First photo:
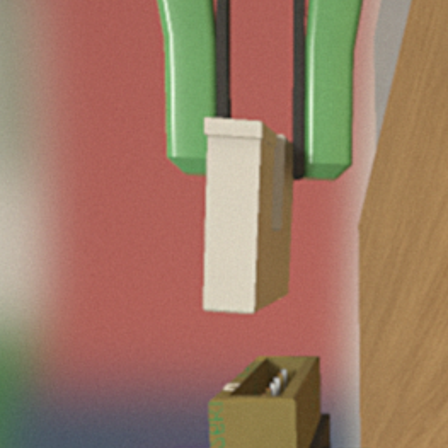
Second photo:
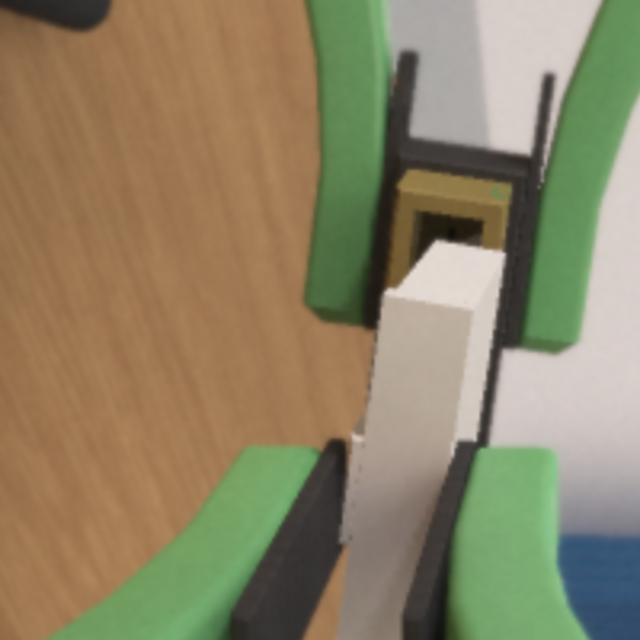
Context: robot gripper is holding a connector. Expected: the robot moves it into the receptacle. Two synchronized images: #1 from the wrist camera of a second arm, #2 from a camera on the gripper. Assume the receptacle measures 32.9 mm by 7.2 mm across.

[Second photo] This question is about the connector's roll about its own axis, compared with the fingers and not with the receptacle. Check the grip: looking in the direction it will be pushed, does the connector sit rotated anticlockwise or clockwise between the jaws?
It sits rotated clockwise between the jaws.
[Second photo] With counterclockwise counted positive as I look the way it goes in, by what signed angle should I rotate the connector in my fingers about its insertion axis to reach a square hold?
9.2°
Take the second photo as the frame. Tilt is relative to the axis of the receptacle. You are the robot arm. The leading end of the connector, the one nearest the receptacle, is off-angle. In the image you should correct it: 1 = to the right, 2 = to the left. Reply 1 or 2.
2
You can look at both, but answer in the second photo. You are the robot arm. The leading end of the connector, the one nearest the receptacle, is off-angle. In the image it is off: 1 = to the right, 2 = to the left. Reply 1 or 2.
1
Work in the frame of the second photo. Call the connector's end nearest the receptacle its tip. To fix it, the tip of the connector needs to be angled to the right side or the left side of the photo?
It needs to be angled to the left side.
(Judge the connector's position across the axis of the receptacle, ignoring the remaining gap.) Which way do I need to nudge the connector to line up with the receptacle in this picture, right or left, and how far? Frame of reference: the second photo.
Left, 2.9 mm
